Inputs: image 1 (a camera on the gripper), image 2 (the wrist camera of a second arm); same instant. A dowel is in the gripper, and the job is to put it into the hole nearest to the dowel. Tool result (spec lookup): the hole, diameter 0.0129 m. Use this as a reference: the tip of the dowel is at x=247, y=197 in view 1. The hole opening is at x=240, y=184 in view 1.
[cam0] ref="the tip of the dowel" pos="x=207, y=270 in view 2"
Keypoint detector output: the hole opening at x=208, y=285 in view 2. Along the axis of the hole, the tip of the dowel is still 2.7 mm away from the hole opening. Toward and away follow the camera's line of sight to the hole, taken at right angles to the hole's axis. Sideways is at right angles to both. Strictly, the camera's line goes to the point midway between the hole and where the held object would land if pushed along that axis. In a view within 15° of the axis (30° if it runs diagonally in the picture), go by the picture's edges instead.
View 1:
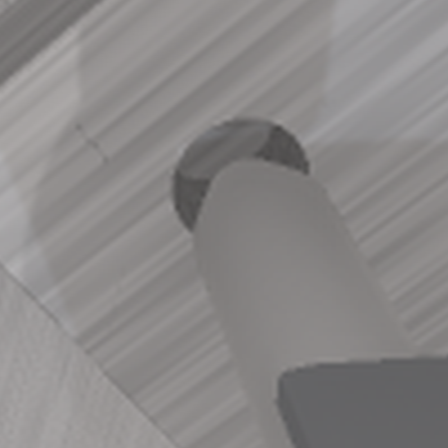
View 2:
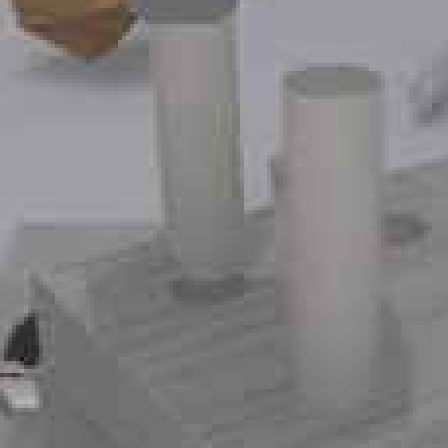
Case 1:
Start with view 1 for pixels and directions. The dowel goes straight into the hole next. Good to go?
Yes. It's lined up and straight, so push it straight in.
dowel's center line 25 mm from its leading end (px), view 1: x=311, y=335
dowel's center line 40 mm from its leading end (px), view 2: x=191, y=24
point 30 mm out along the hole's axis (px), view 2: x=196, y=108
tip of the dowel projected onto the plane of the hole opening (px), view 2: x=208, y=285
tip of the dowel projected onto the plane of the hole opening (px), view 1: x=241, y=185
